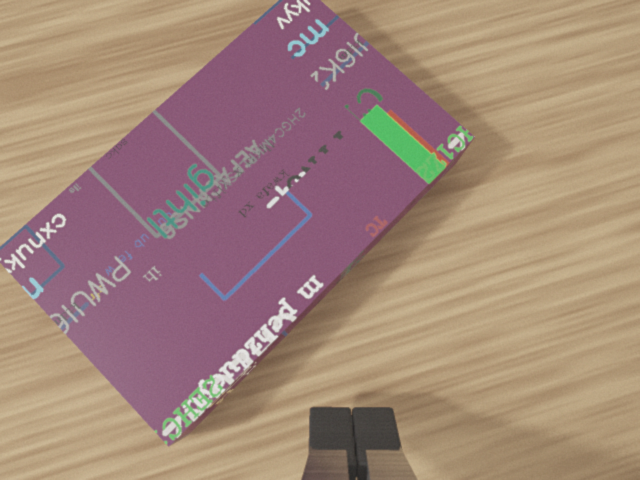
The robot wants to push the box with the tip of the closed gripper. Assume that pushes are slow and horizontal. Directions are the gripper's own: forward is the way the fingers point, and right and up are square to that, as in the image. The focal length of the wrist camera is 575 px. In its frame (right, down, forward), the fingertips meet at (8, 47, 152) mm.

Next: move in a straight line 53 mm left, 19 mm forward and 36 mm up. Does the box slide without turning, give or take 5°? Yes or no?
No

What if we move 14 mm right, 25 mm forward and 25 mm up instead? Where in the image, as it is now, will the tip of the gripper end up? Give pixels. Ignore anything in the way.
(394, 294)

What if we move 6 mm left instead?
(329, 417)
